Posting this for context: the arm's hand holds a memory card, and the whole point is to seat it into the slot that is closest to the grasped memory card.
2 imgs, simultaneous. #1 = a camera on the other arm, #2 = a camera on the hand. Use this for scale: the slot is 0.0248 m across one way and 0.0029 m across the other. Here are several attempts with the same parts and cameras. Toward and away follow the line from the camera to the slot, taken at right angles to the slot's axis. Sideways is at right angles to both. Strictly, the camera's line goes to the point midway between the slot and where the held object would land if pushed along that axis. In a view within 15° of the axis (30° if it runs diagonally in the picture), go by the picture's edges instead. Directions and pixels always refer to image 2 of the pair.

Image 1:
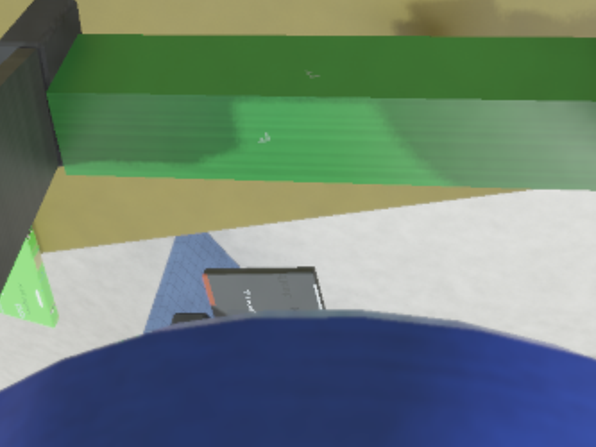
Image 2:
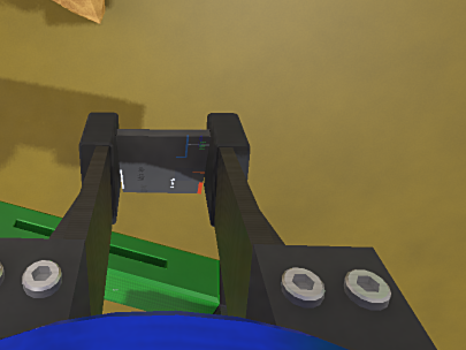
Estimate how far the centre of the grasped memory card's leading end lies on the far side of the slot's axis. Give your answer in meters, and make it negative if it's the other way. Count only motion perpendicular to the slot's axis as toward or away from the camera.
0.0022

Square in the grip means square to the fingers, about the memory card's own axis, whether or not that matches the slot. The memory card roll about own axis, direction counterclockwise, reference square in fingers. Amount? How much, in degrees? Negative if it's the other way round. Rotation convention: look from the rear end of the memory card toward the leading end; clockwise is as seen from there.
0

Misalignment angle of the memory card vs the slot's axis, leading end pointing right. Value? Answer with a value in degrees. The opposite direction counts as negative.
9

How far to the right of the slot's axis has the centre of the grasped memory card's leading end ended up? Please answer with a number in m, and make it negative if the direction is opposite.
0.0012
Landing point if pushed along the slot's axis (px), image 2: [138, 251]
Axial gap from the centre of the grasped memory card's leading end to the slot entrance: 0.0349 m

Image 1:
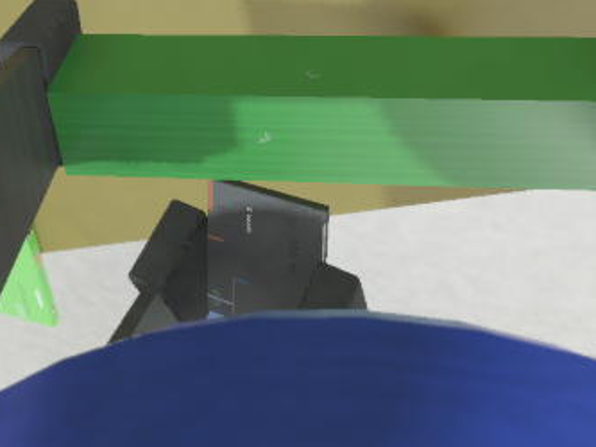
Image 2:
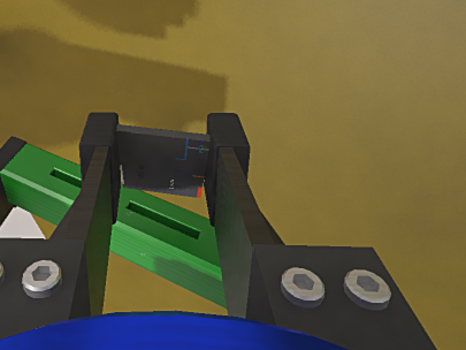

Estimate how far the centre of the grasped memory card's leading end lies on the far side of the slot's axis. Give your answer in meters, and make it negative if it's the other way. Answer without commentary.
0.0021

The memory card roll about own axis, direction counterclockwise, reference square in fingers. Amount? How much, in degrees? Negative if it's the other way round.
-7

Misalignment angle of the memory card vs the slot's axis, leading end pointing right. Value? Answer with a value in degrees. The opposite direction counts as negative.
1

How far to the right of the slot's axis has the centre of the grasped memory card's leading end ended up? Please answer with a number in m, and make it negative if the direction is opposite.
-0.0008
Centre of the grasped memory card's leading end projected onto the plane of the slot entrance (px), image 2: [160, 213]
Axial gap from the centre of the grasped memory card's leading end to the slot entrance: 0.0122 m

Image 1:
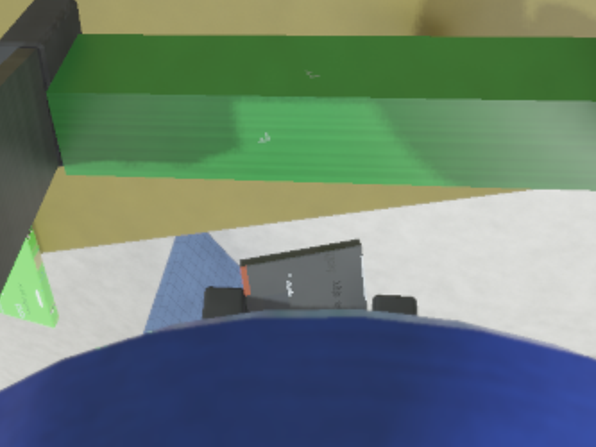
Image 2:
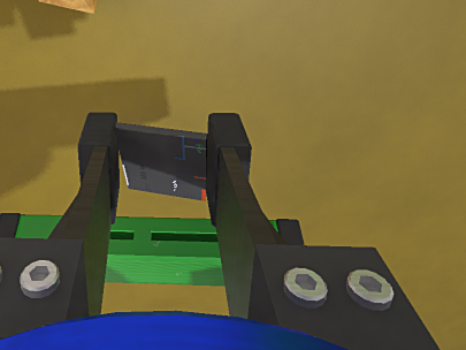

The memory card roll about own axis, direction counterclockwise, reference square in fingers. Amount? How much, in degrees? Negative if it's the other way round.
-11

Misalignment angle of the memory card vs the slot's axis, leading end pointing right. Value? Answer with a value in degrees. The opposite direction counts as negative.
4

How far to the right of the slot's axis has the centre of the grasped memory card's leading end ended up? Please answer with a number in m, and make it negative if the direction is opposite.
-0.0074
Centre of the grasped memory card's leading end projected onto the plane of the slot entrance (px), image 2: [165, 235]
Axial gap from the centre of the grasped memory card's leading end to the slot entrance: 0.0266 m

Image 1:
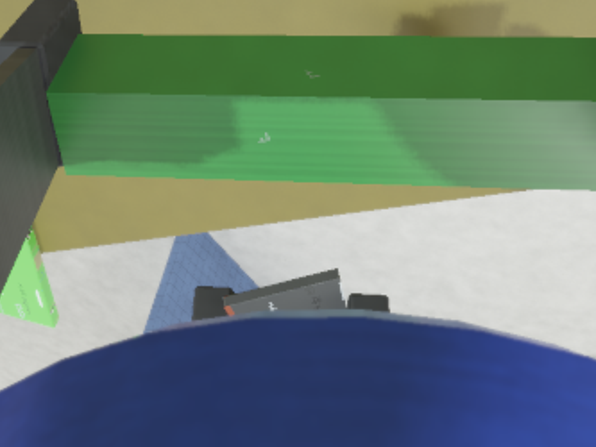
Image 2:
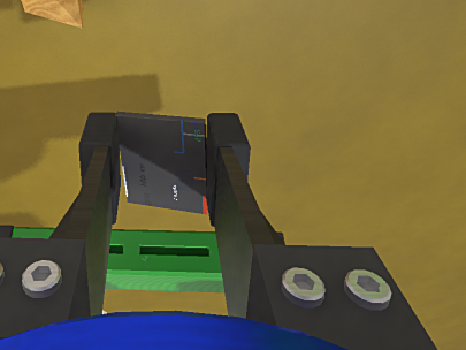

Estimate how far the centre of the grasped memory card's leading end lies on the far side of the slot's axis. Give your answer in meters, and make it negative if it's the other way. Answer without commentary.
-0.0005

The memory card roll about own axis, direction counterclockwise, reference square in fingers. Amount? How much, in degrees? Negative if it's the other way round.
-14

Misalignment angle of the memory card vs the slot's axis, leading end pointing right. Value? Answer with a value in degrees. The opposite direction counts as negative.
6

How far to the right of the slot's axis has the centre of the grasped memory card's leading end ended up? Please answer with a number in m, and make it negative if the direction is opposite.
-0.0033
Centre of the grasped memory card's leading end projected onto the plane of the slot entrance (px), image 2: [165, 251]
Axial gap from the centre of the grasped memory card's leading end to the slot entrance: 0.0368 m
